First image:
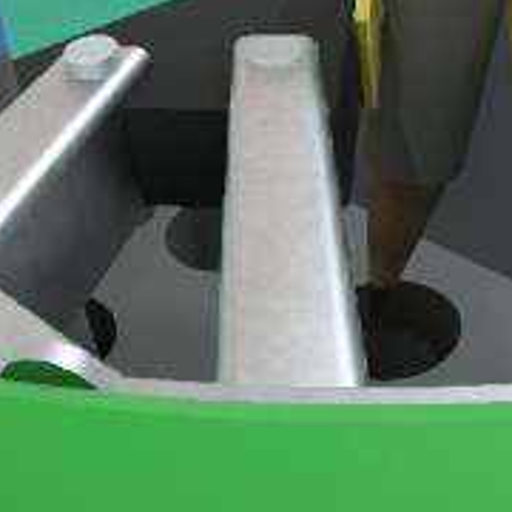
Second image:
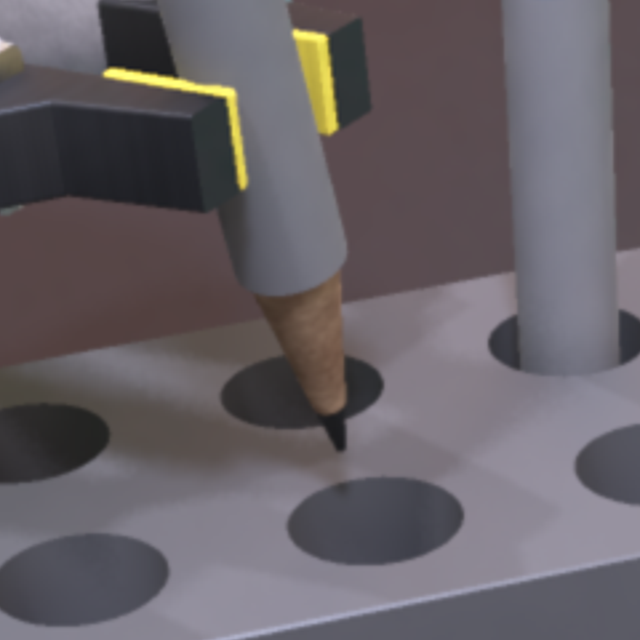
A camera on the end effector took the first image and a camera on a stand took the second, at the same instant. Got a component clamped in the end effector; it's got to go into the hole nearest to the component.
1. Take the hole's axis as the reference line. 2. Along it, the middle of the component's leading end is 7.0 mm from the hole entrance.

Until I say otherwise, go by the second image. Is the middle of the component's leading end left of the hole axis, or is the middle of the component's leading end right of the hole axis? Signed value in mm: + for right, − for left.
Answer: -3.0
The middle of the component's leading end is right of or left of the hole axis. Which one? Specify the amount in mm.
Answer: left, 3.0 mm
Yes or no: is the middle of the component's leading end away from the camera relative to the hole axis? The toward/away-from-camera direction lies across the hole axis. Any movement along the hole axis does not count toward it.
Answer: yes
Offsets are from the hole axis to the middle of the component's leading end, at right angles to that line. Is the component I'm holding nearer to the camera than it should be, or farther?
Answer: It's farther than it should be.
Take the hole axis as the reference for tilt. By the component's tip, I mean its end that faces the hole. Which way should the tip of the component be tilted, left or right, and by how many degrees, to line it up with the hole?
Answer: Left, 8 degrees
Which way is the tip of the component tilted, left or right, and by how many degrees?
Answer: Right, 8 degrees
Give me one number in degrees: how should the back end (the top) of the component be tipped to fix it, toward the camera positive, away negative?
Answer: -11°
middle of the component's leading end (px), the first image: (374, 315)
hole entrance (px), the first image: (388, 327)
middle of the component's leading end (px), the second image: (341, 448)
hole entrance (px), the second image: (375, 520)
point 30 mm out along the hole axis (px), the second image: (354, 265)
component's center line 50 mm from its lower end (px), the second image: (235, 54)
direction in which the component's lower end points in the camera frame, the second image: [0.21, 0.69, 0.69]
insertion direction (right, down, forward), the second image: [0.08, 0.83, 0.55]
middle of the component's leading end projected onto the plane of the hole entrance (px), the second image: (346, 505)
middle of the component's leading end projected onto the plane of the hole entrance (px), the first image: (378, 353)
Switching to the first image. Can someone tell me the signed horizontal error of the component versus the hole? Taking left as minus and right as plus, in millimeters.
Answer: -1.6 mm
